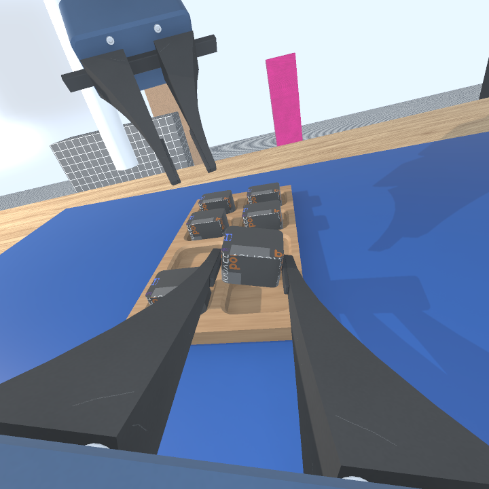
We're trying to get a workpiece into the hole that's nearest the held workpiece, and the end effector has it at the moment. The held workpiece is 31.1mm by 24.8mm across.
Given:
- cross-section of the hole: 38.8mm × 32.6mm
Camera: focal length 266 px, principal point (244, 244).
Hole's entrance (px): (258, 289)
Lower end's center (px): (251, 269)
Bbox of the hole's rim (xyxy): [221, 268, 292, 312]
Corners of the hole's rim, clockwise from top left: (230, 274), (289, 268), (292, 307), (221, 312)
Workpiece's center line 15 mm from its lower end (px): (252, 249)
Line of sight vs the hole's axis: 48°
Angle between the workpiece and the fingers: 73°
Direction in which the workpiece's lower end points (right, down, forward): [-0.04, 0.78, 0.62]
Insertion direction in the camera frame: [0.20, 0.83, 0.52]
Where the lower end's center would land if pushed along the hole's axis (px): (255, 288)
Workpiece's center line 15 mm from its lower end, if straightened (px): (246, 247)
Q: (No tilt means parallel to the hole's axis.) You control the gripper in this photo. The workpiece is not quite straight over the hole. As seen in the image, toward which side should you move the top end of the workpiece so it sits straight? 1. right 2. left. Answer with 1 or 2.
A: 2
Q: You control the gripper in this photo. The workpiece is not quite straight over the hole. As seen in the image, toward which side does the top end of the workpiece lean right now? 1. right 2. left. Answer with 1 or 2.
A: 1
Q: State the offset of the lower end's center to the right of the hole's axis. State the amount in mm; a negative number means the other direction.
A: -1.1
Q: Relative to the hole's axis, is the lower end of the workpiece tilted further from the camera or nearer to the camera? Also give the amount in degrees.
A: 8° further
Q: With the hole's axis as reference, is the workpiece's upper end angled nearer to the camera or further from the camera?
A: Nearer
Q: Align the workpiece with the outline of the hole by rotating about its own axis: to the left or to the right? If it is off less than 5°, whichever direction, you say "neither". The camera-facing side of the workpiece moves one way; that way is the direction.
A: neither
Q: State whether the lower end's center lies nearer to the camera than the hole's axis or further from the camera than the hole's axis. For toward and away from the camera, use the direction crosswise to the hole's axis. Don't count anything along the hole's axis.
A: Further
